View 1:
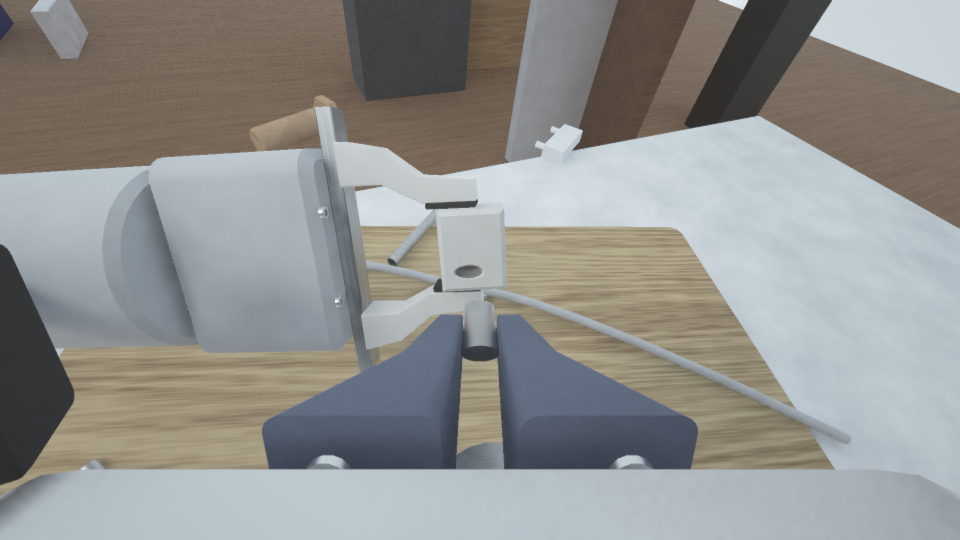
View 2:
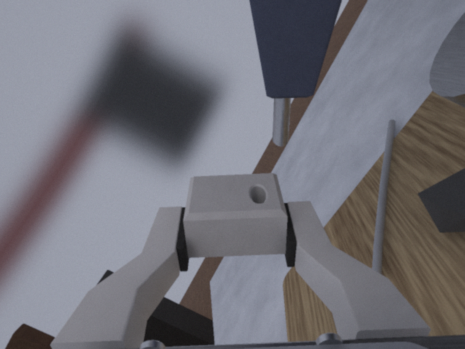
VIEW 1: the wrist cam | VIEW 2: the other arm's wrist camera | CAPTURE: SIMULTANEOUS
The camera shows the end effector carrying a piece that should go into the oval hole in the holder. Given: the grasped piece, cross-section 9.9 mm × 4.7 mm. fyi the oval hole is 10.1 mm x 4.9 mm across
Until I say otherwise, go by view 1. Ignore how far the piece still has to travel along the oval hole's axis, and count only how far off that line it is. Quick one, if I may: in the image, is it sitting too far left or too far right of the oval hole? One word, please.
right
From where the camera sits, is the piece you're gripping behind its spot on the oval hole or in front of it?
Behind
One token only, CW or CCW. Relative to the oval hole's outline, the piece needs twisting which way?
CCW
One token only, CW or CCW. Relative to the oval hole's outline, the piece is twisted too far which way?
CW
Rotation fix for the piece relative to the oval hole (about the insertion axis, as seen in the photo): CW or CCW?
CCW
